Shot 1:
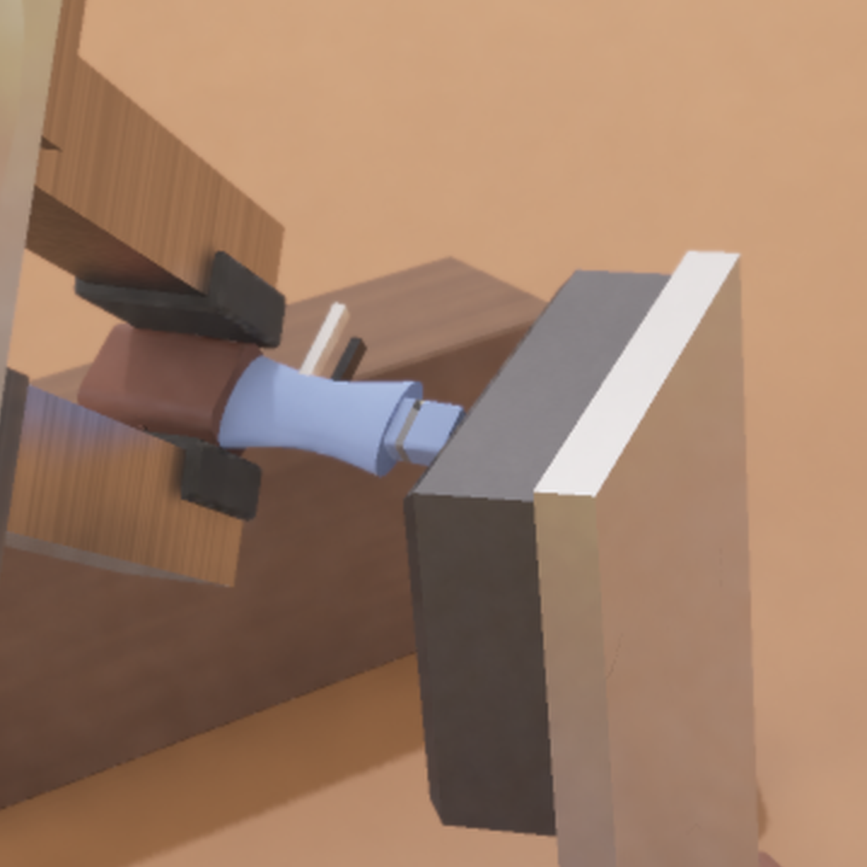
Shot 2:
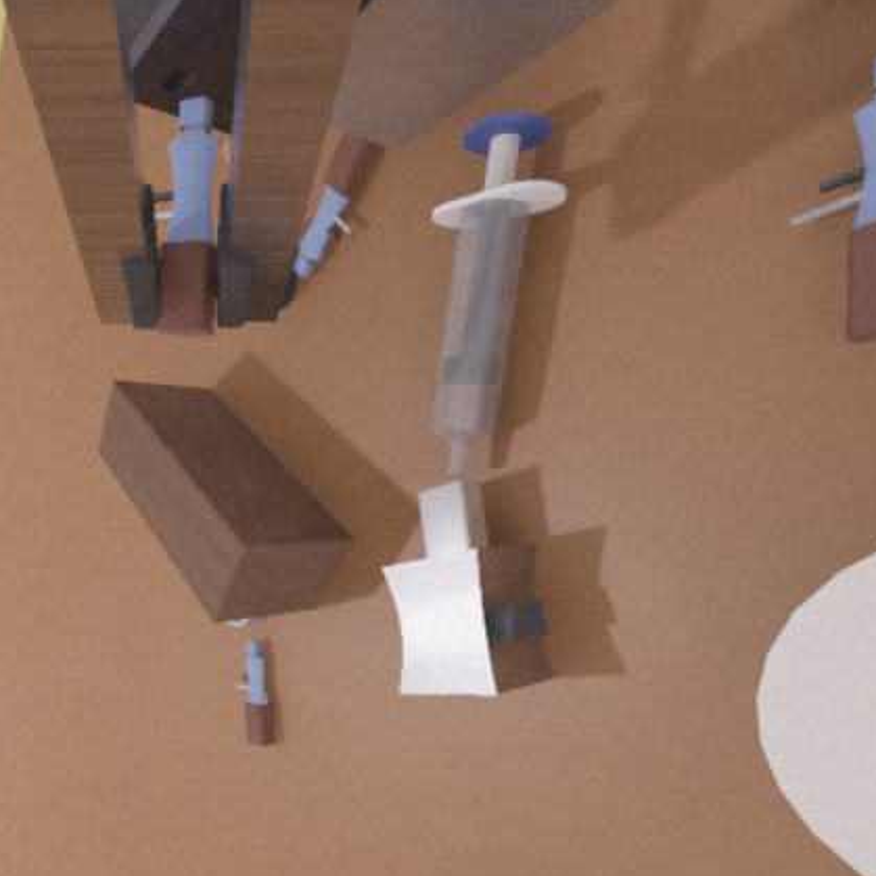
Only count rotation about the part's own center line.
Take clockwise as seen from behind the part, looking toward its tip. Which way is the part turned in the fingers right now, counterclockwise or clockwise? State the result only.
Counterclockwise
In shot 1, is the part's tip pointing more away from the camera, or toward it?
Toward
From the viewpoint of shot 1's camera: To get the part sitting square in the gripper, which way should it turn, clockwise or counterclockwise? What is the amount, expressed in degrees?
27 degrees counterclockwise
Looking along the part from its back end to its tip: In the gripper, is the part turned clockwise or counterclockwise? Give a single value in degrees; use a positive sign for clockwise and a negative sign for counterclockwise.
-27
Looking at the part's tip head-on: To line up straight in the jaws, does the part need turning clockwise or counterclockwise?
Counterclockwise
